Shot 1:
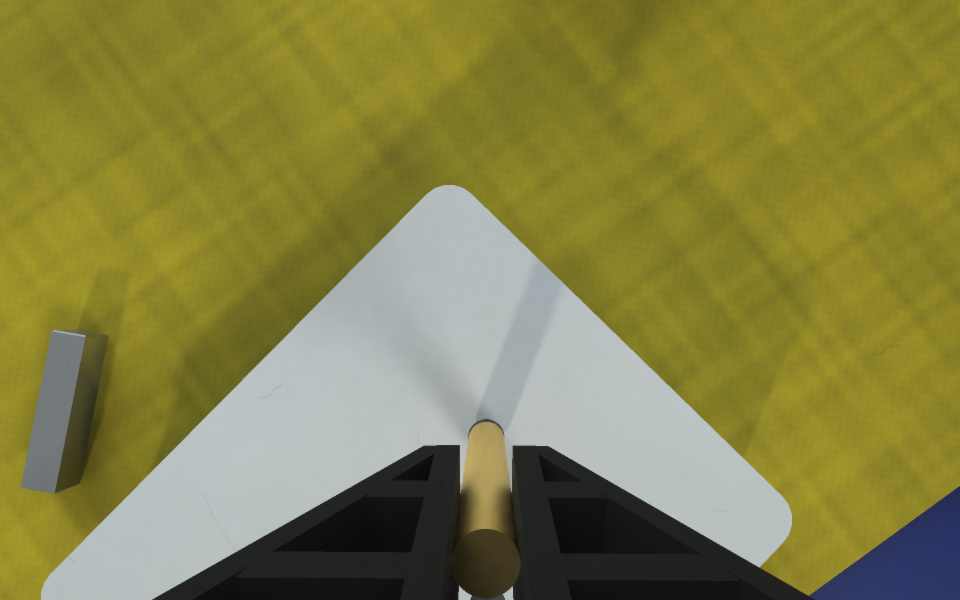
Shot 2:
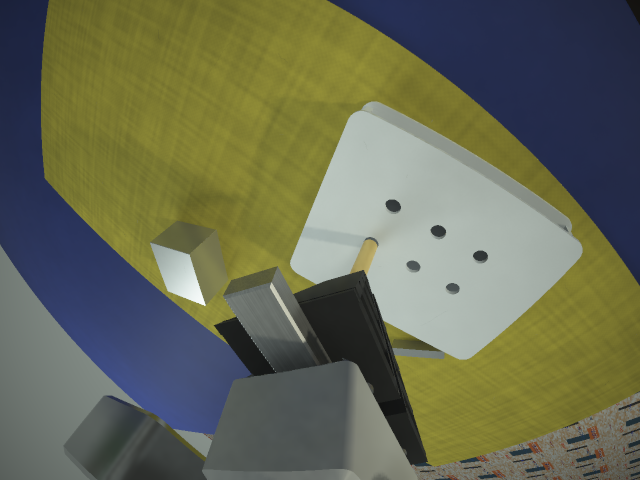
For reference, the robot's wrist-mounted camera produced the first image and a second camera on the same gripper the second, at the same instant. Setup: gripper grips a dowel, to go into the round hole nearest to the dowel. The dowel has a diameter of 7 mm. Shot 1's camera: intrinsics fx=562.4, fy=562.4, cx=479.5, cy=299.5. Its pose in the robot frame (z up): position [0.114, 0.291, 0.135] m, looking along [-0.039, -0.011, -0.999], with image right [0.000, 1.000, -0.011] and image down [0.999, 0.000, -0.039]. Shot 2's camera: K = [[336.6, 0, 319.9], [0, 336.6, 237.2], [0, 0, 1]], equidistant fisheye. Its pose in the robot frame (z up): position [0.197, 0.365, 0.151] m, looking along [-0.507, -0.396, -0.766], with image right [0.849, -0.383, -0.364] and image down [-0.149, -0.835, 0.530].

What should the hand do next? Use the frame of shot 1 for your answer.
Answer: It's lined up and straight, so guide it straight in.
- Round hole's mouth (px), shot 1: [486, 437]
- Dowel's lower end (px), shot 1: [486, 439]
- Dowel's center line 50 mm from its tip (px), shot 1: [485, 551]
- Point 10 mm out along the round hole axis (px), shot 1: [486, 448]
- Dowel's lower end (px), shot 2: [370, 245]
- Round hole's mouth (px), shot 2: [371, 243]
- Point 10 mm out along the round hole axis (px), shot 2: [365, 255]
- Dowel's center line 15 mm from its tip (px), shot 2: [362, 264]
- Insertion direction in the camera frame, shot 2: [0.36, -0.53, 0.77]
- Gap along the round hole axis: 2.0 mm
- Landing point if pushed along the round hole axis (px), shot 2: [371, 243]
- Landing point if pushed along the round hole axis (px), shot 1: [486, 437]
